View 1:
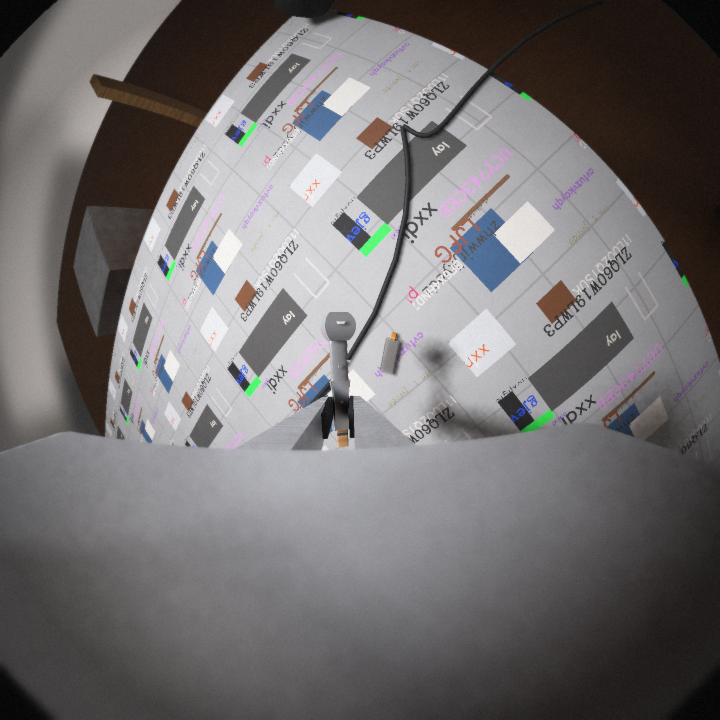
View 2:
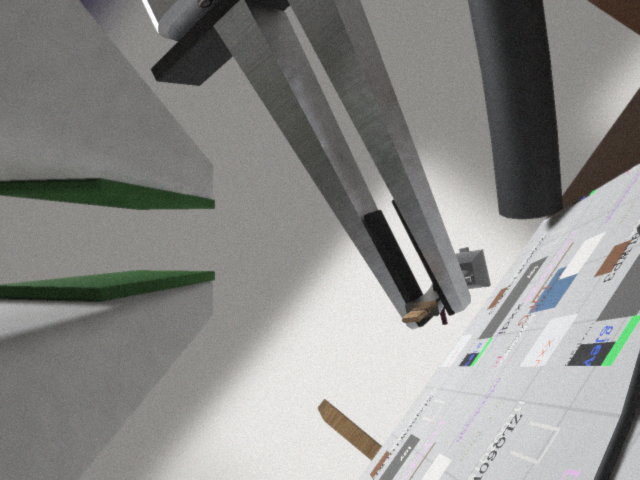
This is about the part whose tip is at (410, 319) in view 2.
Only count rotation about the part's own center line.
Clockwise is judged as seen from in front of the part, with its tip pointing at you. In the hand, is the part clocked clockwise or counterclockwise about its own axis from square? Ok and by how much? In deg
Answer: Clockwise, 14.7 degrees
